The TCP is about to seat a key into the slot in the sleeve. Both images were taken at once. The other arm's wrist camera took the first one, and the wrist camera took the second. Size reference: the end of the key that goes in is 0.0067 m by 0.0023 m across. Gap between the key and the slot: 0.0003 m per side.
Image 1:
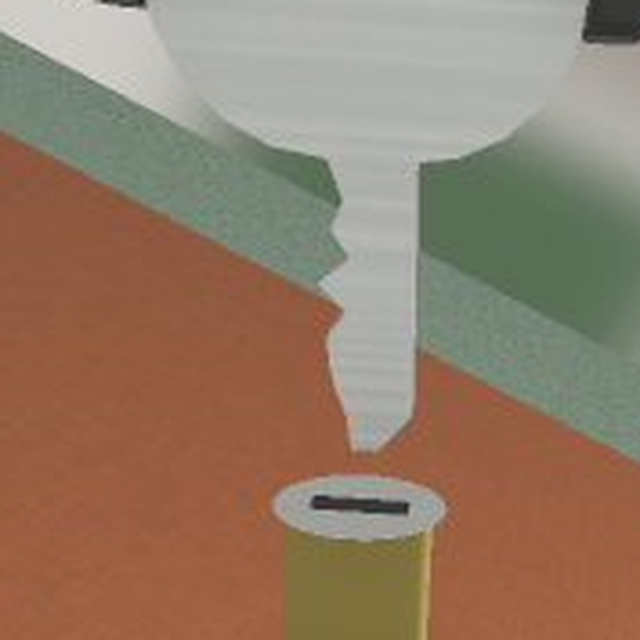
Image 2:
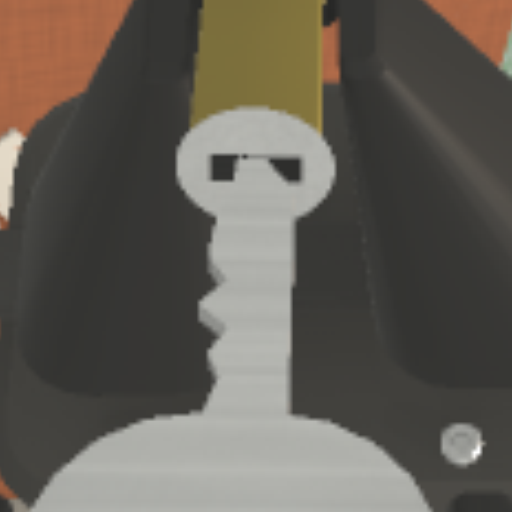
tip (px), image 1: (366, 443)
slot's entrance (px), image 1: (360, 505)
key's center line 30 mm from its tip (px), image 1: (367, 29)
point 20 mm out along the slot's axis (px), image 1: (368, 233)
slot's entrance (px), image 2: (255, 168)
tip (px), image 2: (251, 166)
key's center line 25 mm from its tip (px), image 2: (236, 463)
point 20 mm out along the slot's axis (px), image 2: (244, 361)
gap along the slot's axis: 4 mm
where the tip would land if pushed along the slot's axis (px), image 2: (253, 135)
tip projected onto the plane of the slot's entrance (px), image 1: (365, 488)
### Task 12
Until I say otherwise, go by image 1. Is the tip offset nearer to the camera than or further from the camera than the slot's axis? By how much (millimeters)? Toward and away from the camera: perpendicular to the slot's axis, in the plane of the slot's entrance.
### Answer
further, 4 mm
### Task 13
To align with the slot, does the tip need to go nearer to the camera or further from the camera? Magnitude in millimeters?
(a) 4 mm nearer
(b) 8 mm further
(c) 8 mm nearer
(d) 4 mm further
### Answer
a
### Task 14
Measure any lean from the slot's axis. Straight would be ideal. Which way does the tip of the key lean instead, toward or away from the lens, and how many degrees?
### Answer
Away from the lens, 10°
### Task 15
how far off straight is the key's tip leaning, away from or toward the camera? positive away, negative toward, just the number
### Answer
+10°
